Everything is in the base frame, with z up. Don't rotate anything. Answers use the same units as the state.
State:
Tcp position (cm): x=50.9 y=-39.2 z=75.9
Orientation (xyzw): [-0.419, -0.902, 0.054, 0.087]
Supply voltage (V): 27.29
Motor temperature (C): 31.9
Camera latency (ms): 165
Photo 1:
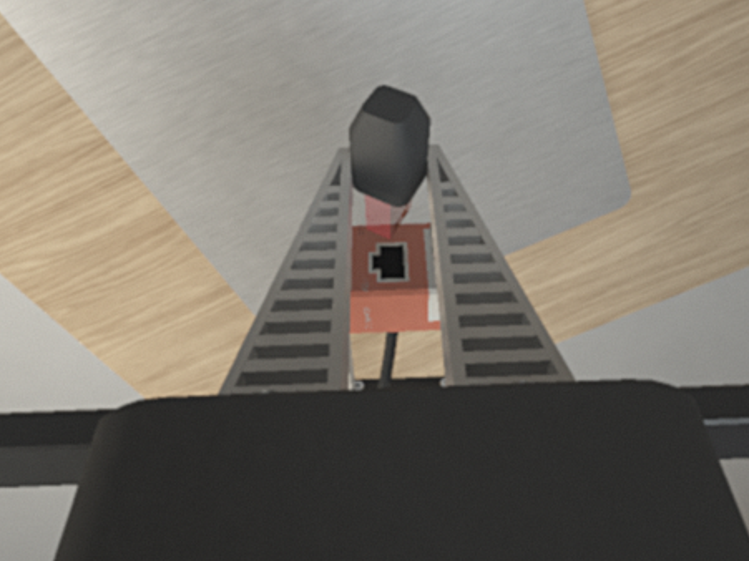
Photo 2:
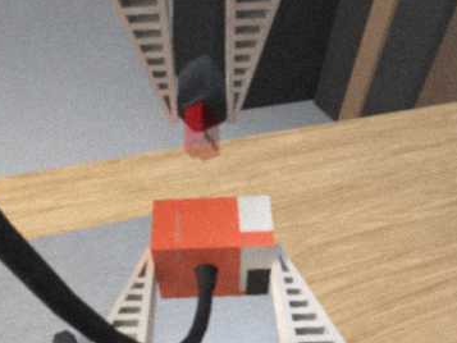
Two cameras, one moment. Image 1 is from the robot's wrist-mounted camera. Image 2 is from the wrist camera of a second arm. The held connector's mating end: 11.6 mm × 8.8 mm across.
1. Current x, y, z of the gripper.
x=50.9 y=-39.2 z=75.9

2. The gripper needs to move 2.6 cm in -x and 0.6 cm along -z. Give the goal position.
x=48.3 y=-39.2 z=75.3

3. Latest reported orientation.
[-0.419, -0.902, 0.054, 0.087]
